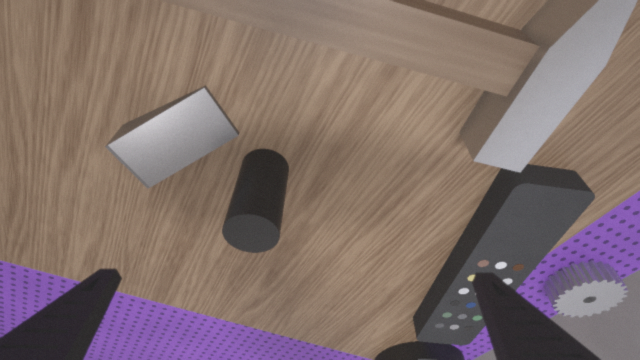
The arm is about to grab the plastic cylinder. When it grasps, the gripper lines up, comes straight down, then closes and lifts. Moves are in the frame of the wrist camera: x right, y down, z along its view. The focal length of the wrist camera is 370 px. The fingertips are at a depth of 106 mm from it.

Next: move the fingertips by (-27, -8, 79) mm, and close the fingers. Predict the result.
It's held firmly, and lifts cleanly.

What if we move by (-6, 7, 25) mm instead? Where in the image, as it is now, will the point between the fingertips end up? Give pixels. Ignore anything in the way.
(281, 277)

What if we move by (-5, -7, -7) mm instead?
(275, 254)
